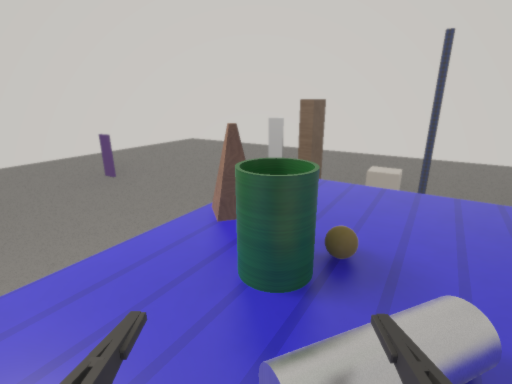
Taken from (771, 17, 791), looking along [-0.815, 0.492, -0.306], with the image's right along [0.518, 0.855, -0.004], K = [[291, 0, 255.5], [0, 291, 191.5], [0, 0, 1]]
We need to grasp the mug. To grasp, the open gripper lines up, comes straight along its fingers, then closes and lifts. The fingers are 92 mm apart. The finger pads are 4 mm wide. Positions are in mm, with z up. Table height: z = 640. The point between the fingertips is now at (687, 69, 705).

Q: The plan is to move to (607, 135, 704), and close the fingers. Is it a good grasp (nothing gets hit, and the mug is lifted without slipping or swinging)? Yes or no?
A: No

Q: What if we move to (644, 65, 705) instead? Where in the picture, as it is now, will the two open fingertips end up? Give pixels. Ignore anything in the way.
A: (122, 269) and (297, 270)

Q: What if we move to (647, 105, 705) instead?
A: (196, 251) and (354, 252)

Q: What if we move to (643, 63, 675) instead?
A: (127, 316) and (292, 318)
